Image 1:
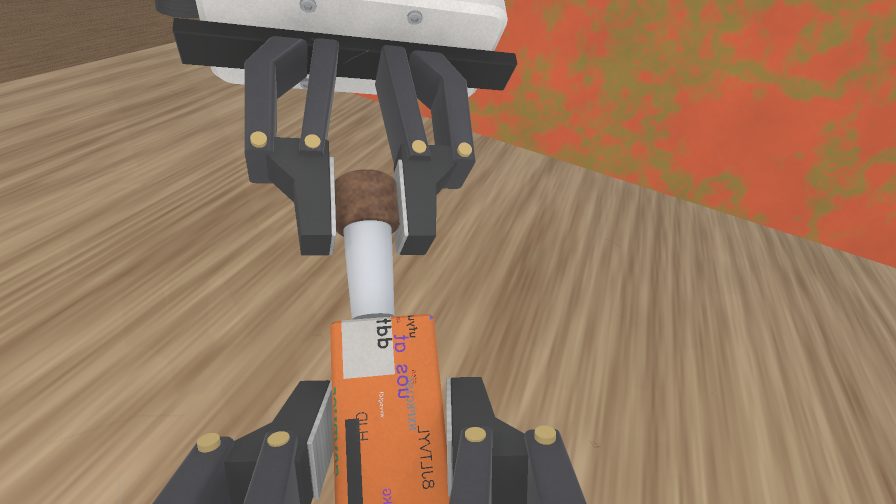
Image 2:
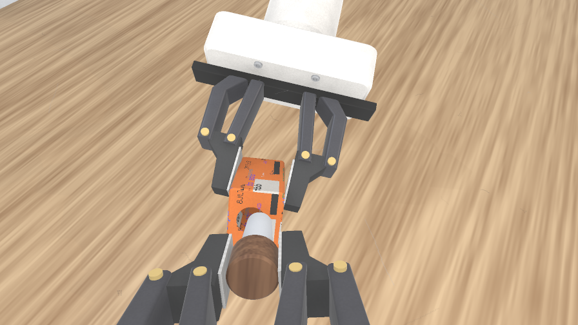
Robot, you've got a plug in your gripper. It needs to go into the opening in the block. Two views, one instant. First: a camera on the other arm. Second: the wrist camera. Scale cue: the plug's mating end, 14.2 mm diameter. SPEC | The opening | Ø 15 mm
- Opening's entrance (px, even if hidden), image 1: x=389, y=330
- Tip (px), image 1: x=373, y=318
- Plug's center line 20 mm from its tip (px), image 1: x=369, y=252
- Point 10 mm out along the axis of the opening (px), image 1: x=386, y=296
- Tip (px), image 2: x=259, y=223
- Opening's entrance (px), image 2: x=251, y=220
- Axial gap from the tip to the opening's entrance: 3.7 mm
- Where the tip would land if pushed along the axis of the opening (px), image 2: x=260, y=219
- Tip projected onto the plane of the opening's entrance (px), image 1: x=374, y=330
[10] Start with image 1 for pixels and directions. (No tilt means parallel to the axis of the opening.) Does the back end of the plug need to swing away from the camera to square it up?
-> Yes
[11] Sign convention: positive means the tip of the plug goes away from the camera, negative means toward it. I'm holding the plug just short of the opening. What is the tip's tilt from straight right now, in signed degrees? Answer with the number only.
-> 2
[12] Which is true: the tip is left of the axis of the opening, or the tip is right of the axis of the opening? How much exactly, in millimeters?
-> 4.3 mm left
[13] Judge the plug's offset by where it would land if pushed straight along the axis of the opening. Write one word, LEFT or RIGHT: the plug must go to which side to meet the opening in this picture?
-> RIGHT
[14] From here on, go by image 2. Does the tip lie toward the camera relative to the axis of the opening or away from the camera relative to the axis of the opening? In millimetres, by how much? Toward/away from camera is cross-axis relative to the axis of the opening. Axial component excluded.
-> 1.1 mm toward
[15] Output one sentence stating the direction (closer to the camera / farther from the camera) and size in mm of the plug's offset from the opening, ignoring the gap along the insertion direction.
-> The plug is 1.1 mm closer to the camera.
